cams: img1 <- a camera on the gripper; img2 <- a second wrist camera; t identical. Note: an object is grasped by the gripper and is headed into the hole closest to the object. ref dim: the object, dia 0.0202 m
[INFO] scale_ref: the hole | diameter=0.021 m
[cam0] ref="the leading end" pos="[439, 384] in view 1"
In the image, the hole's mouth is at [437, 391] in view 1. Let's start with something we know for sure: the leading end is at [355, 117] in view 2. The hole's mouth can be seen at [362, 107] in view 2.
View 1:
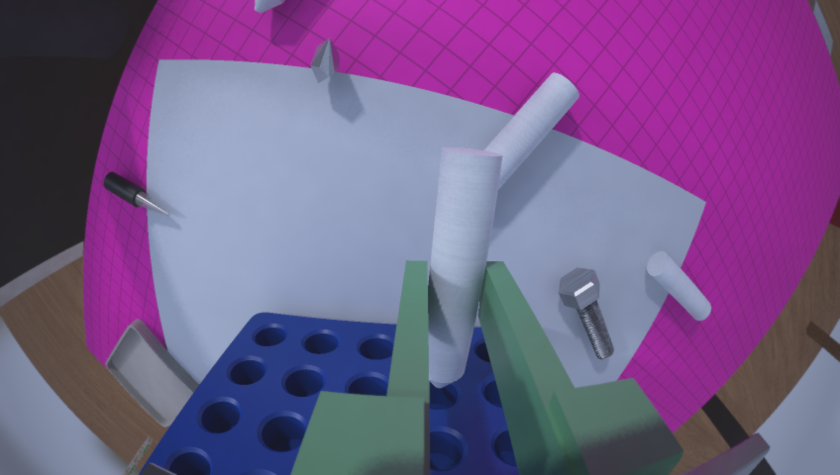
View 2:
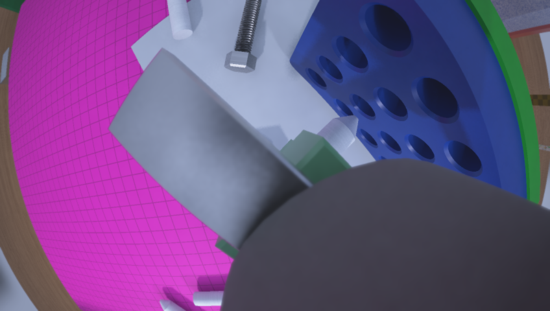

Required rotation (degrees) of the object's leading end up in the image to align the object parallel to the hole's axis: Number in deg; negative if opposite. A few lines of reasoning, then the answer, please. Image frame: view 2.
Leading end at [355, 117]
20 mm back along its center line: [335, 138]
If it were straight, that would be at [335, 138]
The difference has a component of 0.7 px up in the image
At about 1.55 px/mm, that's 0.7 / 1.55 = 0.5 mm
Its tail end leans asin(0.5 / 20) = 1° that way, so its leading end points down in the image
Final answer: 1

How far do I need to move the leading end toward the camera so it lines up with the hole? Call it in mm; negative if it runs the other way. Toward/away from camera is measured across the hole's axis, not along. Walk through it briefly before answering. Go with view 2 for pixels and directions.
View 2: leading end at [355, 117], hole at [362, 107]
View 1: leading end at [439, 384], hole at [437, 391]
Let g be the gap along the axis, d the offset away from view 2's camera, and s the offset downward in view 2
s ≈ 1.8 mm
In view 2 it looks 8.1 mm out along the axis: 0.93 g + 0.38 d = 8.1
In view 1 it looks 0.4 mm across the axis (right is positive): -0.4 d - 0.92 s = 0.4
Solving: g = 10.8 mm, d = -5.1 mm
Final answer: -5.1

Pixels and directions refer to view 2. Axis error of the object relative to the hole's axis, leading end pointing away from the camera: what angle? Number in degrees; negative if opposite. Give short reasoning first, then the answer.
If it were straight, the object would be seen about 71° from end-on
It's seen about 69° from end-on
Its tail end leans 71 - 69 = 2° toward the camera, so its leading end points away from the camera
Final answer: 2
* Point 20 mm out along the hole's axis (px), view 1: [440, 363]
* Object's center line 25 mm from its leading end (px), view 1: [445, 345]
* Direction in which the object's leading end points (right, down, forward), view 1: [-0.08, 0.93, 0.36]
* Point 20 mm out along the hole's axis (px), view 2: [343, 126]
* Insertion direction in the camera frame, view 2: [0.71, -0.70, -0.07]
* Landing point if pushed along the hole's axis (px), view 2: [365, 107]
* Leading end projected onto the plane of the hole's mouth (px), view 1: [437, 399]
